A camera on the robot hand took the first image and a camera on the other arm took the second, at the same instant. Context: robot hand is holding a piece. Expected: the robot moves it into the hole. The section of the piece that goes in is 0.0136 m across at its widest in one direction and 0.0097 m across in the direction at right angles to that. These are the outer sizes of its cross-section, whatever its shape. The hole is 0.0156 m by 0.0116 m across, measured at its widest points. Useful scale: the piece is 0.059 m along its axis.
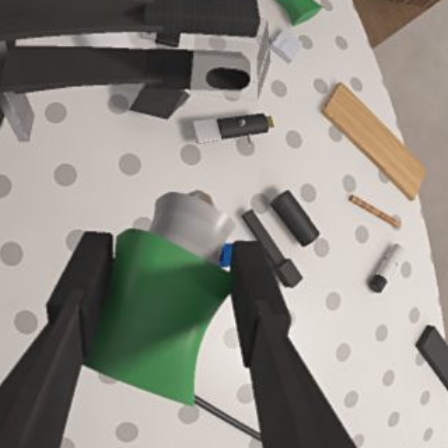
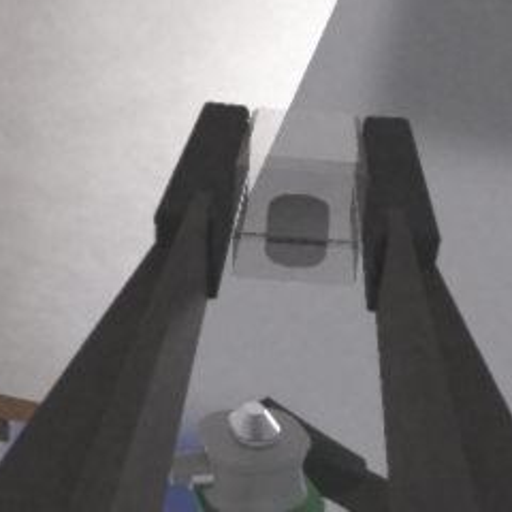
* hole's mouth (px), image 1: (228, 79)
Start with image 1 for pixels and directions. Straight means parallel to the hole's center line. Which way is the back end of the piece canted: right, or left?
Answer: It's canted left.
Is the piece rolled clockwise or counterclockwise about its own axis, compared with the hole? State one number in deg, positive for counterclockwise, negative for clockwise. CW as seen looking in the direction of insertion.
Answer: -22.5
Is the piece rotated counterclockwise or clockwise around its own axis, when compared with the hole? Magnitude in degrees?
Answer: clockwise, 22.5°
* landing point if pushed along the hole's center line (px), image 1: (209, 89)
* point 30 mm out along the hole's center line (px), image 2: (287, 357)
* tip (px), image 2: (254, 408)
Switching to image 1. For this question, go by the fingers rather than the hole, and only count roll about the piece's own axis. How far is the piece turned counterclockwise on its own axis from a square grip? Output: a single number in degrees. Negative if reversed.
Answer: -22.9
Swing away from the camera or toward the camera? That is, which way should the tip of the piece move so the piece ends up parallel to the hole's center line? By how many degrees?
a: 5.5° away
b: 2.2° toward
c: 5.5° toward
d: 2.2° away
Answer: b
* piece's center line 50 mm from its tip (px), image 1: (139, 350)
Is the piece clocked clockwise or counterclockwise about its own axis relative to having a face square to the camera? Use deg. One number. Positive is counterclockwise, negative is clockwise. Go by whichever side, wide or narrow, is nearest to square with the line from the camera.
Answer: -18.4
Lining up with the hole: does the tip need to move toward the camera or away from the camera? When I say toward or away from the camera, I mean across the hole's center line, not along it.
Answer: toward
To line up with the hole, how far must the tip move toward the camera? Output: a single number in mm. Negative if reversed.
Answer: 5.9
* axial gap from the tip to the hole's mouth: 41.5 mm
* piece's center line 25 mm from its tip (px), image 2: (251, 491)
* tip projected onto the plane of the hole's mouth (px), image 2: (259, 259)
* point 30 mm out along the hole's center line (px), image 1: (226, 153)
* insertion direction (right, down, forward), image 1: [0.06, -0.89, 0.44]
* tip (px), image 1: (202, 194)
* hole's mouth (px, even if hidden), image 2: (296, 245)
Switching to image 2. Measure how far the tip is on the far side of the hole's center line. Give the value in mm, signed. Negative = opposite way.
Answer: -5.7
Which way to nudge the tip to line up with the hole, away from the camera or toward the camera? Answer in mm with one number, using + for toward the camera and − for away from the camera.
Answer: -5.7
